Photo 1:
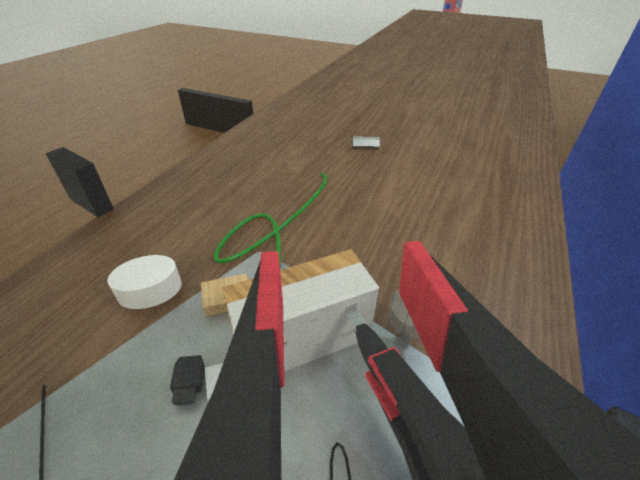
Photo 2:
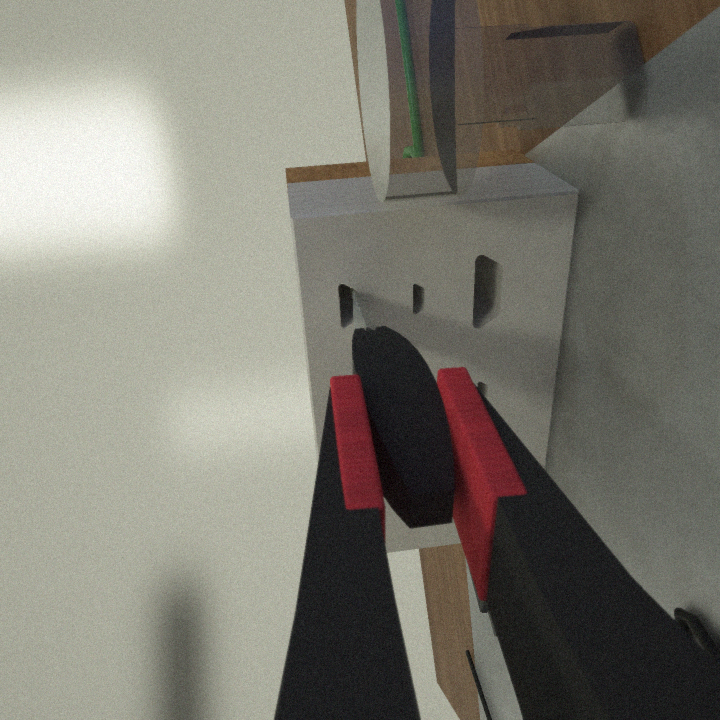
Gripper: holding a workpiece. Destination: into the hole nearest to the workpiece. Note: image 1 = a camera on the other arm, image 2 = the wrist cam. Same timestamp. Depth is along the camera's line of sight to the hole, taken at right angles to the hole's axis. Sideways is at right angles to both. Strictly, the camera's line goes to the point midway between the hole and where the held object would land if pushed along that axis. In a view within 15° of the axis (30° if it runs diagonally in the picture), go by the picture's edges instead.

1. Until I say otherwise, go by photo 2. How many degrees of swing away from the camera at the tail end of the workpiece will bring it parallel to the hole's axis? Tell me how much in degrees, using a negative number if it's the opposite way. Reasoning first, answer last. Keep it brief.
If it were straight, the workpiece would be seen about 26° from end-on
It's seen about 27° from end-on
Its tail end leans 27 - 26 = 1° away from the camera, so its leading end points towards the camera
So: -1
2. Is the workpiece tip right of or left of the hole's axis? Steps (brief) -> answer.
Leading end at (358, 308), hole at (348, 306)
Gap along the axis ≈ 0.2 mm
Pushed straight in, it lands at (358, 308)
Its miss has a component of 9.0 px right
Scale that way ≈ 4.11 px/mm
Offset = 9.0 / 4.11 = 2.2 mm
So: right
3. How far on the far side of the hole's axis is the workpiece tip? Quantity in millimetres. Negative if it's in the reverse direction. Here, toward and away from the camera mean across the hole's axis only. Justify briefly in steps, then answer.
Photo 2: leading end at (358, 308), hole at (348, 306)
Photo 1: leading end at (349, 309), hole at (351, 307)
Let g be the gap along the axis, d the offset away from photo 2's camera, and s the offset to the right in photo 2
s ≈ 2.2 mm
In photo 2 it looks 1.3 mm out along the axis: 0.43 g + 0.9 d - 0.02 s = 1.3
In photo 1 it looks 1.1 mm out along the axis: 0.85 g - 0.12 d + 0.51 s = 1.1
Solving: g = 0.2 mm, d = 1.4 mm
So: 1.4
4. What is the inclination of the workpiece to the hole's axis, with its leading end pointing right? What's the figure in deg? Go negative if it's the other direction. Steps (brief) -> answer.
Leading end at (358, 308)
50 mm back along its center line: (403, 431)
If it were straight, that would be at (392, 429)
The difference has a component of 9.8 px right
At about 5.7 px/mm, that's 9.8 / 5.7 = 1.7 mm
Its tail end leans asin(1.7 / 50) = 2° that way, so its leading end points left
So: -2
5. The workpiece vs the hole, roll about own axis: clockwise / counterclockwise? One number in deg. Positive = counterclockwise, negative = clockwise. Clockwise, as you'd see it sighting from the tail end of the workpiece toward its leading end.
-2
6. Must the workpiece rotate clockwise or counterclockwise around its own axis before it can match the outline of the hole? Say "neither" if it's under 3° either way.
neither
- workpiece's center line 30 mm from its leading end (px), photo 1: (368, 342)
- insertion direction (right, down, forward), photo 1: [-0.40, -0.61, 0.69]
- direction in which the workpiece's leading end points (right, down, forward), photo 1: [-0.39, -0.64, 0.67]
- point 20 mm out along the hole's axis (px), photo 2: (358, 344)
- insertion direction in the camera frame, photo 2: [-0.12, -0.49, 0.86]
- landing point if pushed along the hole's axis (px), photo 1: (349, 309)
